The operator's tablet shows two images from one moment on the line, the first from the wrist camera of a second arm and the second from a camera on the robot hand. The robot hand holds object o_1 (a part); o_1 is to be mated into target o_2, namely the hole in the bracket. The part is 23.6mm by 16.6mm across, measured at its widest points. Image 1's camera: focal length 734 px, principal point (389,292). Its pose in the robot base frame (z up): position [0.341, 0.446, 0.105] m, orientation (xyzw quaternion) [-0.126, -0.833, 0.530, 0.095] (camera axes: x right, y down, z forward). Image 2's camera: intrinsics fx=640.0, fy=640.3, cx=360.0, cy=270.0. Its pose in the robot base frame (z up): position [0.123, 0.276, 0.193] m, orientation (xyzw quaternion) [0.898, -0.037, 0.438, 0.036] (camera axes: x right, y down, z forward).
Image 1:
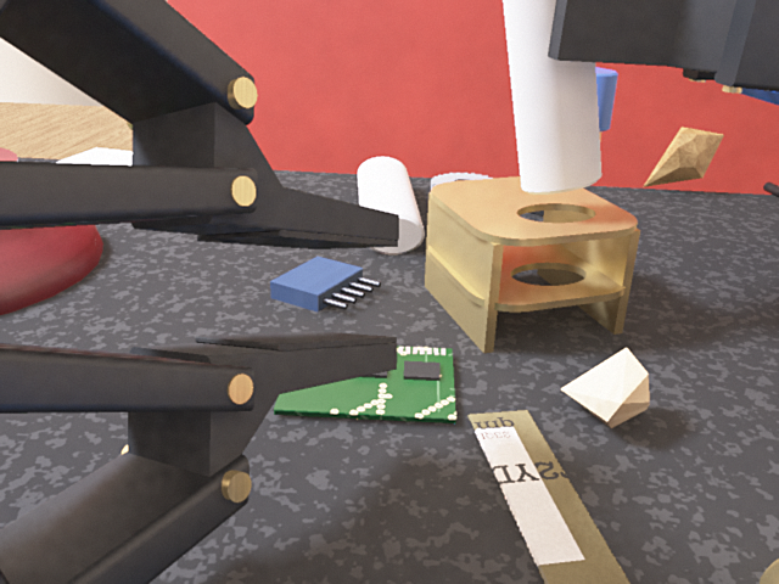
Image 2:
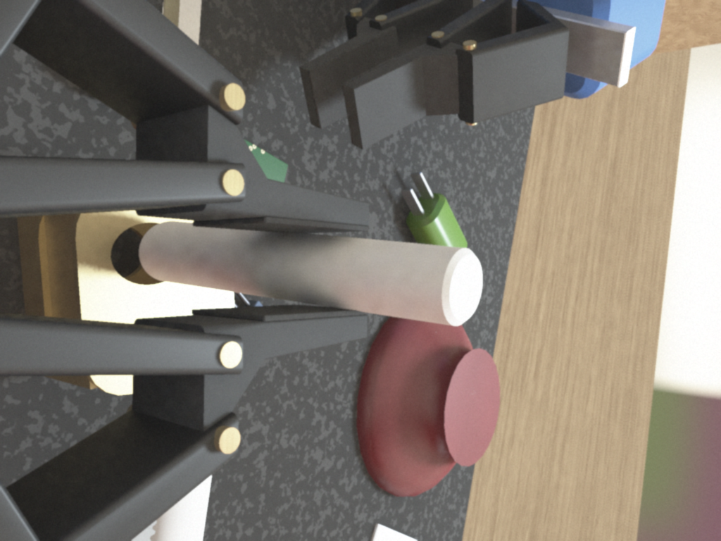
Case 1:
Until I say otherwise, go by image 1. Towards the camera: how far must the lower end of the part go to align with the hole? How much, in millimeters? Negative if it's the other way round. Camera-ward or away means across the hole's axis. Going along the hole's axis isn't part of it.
-1

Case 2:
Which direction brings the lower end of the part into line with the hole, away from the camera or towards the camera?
away

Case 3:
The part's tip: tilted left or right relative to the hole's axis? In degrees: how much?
11° right

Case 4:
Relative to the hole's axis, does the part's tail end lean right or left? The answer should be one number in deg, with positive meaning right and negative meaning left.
-11

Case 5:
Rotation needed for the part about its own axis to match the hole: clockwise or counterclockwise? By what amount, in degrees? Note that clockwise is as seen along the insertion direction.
6° counterclockwise

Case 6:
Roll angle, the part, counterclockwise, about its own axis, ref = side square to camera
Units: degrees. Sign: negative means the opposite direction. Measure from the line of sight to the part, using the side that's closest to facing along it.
23

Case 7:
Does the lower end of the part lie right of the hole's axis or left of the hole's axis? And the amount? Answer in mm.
1 mm right
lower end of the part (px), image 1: (561,185)
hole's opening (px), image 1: (556,212)
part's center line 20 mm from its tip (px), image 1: (556,116)
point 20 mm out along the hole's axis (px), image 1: (564,145)
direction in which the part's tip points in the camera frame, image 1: [0.16, 0.91, 0.38]
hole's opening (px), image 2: (151,253)
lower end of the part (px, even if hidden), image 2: (169,251)
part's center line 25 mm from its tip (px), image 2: (242,260)
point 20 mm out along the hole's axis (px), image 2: (195,254)
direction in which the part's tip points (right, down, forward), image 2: [-0.88, -0.11, 0.46]
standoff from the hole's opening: 9 mm
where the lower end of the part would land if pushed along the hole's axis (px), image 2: (150,250)
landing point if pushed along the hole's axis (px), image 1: (558,213)

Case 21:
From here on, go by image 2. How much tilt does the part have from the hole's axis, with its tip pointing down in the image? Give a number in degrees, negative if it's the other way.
-4
